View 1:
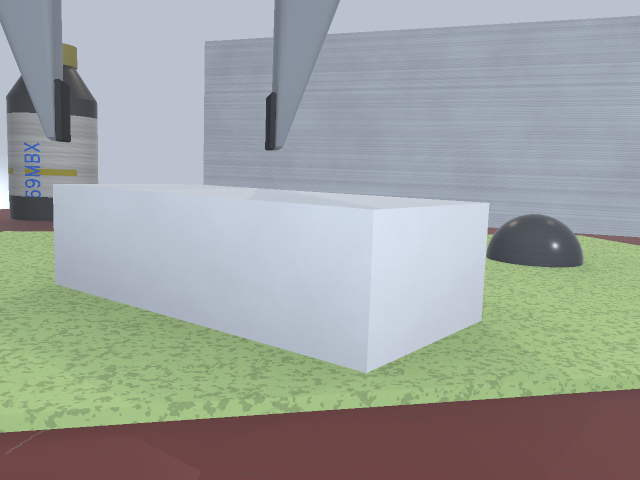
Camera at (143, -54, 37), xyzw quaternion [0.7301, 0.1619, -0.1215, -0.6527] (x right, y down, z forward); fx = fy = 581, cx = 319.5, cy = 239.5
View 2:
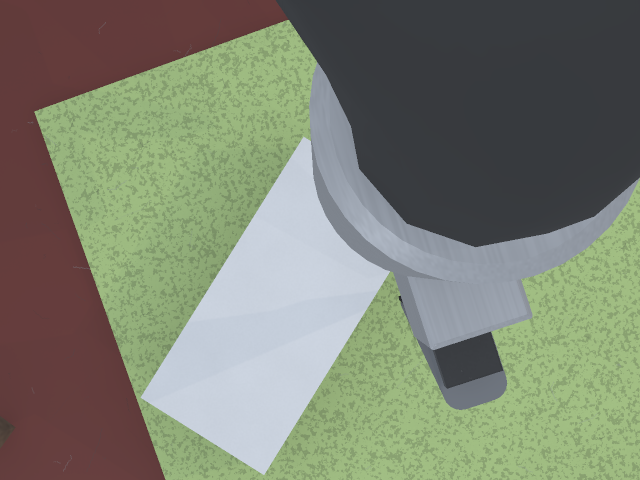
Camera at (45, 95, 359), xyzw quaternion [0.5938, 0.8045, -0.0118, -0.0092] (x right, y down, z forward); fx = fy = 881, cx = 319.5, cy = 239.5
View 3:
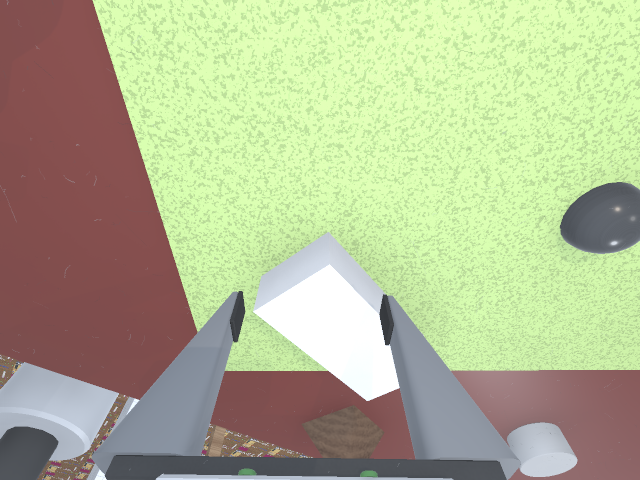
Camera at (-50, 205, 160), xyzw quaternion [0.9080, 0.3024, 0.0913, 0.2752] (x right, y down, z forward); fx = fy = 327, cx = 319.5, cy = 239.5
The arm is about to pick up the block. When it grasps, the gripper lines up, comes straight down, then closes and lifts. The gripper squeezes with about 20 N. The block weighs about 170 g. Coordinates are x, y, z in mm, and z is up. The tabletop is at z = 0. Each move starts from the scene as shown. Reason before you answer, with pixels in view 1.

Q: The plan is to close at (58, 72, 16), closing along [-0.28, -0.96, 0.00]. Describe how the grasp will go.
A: Open fingertips: (85, 262) and (294, 240)
Their height above the table: 16 mm
Way in: a finger hits the block at (283, 192).
Answer: A finger hits the block on the way in.

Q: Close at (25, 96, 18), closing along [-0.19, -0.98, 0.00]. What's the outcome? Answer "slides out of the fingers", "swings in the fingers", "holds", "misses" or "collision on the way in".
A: Open fingertips: (67, 234) and (235, 221)
Their height above the table: 18 mm
Way in: clear.
The fingers overlap it by 13 mm from their tips.
Width at the pads: 54 mm
Once gripped, the pads press on it head-on.
Weight: about 170 g
Center of mass: (251, 247), 39 mm horizontally from the middle of where it's gripped
The pads can hold that.
Answer: holds

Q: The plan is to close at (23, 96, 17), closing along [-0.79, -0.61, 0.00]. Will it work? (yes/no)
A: Open fingertips: (45, 228) and (262, 230)
Their height above the table: 17 mm
Way in: a finger hits the block at (263, 189).
Answer: no

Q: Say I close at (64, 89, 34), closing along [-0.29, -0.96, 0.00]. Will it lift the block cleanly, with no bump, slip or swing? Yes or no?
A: Open fingertips: (157, 180) and (336, 182)
Their height above the table: 34 mm
Way in: clear.
Between the pads: nothing. They close 3 mm short of it.
Answer: No

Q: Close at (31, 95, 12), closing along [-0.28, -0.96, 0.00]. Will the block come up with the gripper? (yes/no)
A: Open fingertips: (75, 258) and (254, 240)
Their height above the table: 12 mm
Way in: clear.
The fingers overlap it by 19 mm from their tips.
Width at the pads: 53 mm
Once gripped, the pads press on it head-on.
Weight: about 170 g
Center of mass: (251, 247), 33 mm horizontally from the middle of where it's gripped
The pads can hold that.
Answer: yes
